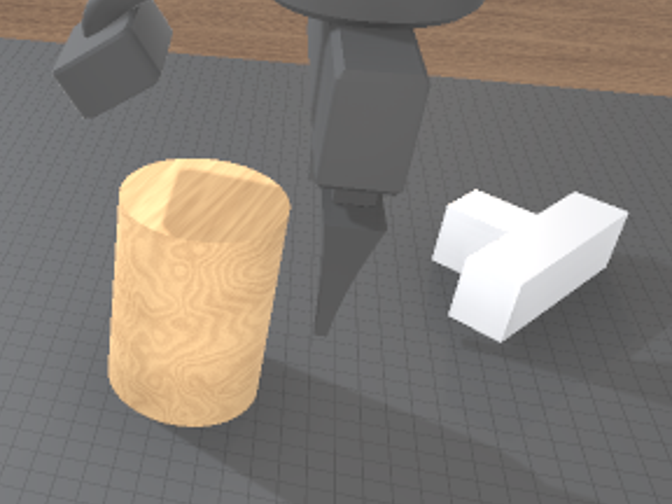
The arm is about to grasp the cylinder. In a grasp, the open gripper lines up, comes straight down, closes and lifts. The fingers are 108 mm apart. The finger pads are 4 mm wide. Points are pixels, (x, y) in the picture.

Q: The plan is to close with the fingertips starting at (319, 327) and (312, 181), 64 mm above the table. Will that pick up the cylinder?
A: No
